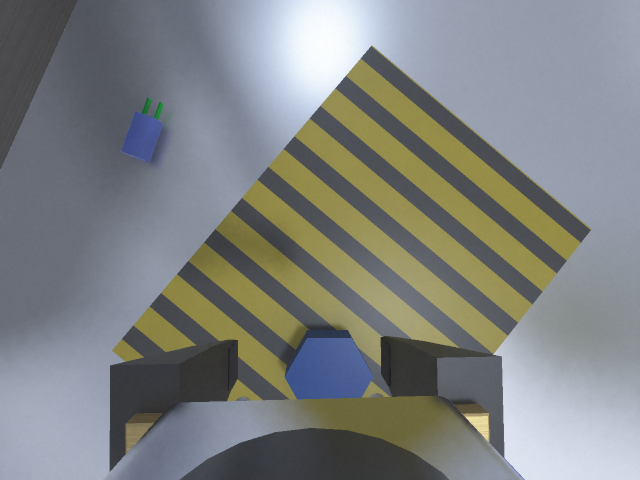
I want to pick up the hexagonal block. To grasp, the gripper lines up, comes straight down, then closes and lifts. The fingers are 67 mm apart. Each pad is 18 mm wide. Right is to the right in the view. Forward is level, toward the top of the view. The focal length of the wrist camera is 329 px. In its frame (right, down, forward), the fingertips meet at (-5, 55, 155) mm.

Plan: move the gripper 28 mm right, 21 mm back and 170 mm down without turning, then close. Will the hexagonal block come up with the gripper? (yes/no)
no

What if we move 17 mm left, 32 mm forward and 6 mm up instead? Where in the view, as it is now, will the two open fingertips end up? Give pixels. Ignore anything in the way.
(197, 291) and (345, 289)

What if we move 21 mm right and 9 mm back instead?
(282, 377) and (424, 374)

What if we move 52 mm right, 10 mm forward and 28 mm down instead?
(342, 322) and (460, 320)

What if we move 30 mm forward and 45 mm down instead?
(254, 284) and (364, 283)

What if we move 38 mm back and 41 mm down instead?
(252, 401) and (365, 398)

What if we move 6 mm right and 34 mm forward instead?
(252, 285) and (393, 283)

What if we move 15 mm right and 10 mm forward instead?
(270, 337) and (411, 334)

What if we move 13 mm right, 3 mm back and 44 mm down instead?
(276, 339) and (386, 337)
